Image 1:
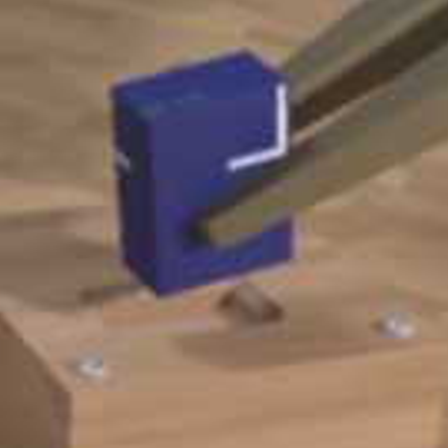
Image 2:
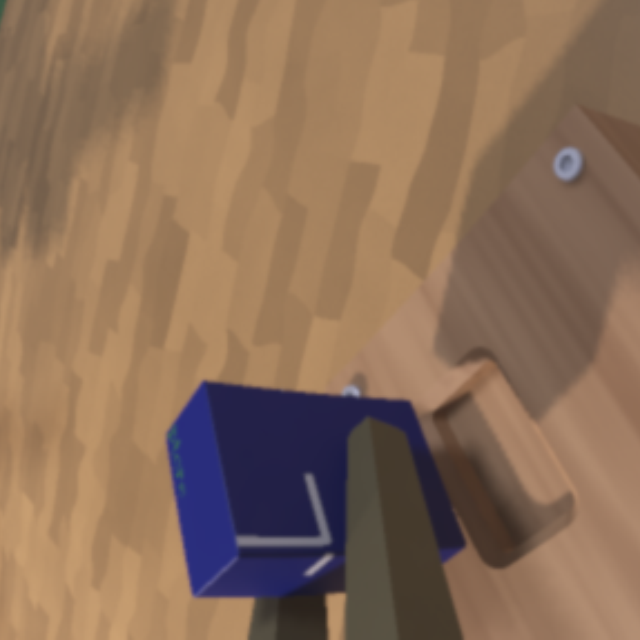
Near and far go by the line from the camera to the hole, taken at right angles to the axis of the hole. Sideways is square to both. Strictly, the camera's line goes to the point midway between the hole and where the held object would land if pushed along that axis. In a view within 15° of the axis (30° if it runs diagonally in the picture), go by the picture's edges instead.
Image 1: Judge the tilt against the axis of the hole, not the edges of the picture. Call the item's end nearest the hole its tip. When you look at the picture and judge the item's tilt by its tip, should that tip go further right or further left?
The tip should go further left.
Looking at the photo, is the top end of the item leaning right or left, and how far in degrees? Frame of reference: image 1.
Left, 6°
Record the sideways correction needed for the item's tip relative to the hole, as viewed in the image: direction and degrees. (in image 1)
Left, 6°
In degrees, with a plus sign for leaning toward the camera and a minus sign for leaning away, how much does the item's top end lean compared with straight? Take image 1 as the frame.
+7°
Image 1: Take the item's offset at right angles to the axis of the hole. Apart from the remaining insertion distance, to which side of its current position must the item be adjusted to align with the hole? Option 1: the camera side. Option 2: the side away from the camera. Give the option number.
2
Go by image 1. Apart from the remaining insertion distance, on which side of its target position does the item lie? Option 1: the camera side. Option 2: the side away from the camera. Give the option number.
1
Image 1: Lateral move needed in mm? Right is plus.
-3.1 mm
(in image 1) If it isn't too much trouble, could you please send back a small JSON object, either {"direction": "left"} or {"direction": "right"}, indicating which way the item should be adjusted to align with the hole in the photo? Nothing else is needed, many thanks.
{"direction": "left"}
